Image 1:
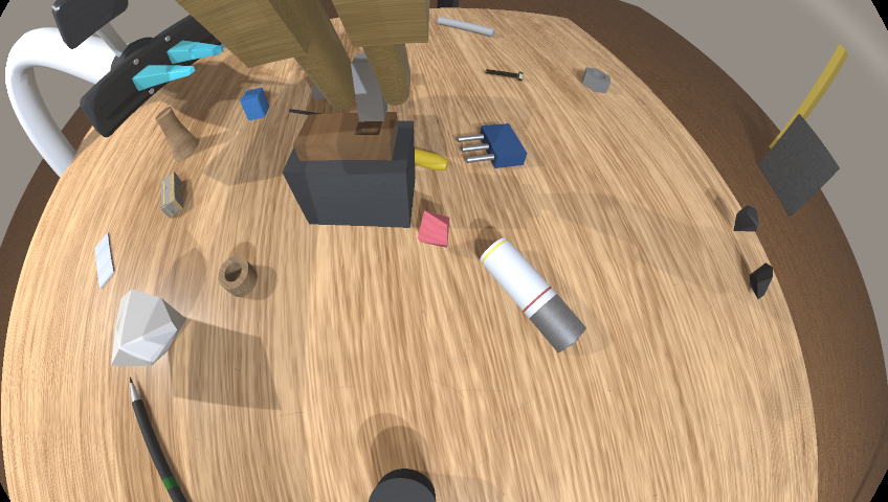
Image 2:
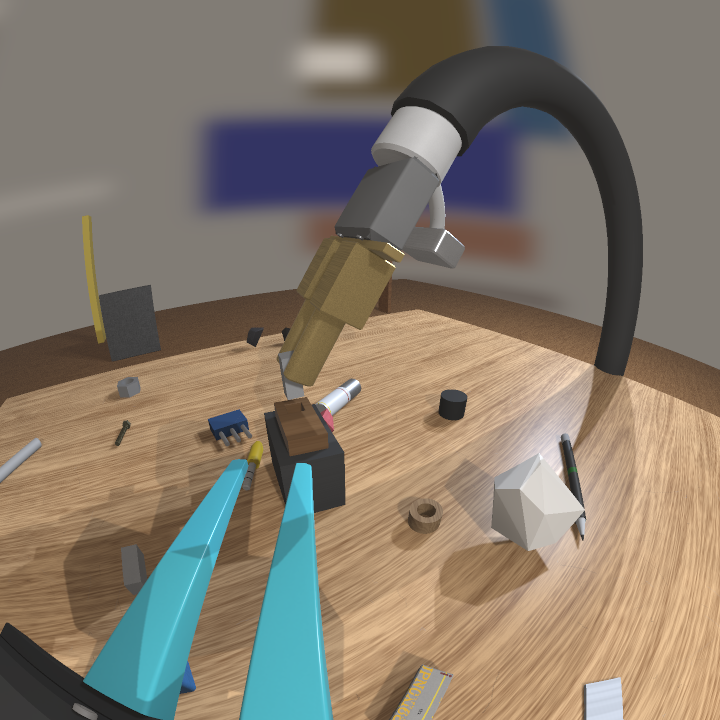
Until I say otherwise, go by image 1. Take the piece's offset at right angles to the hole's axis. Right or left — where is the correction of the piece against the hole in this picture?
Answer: Left

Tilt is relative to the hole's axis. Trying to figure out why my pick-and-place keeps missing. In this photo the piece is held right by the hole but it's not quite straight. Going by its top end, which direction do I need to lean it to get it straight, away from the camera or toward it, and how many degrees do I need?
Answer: Toward the camera, 3°

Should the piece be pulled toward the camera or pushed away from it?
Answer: pushed
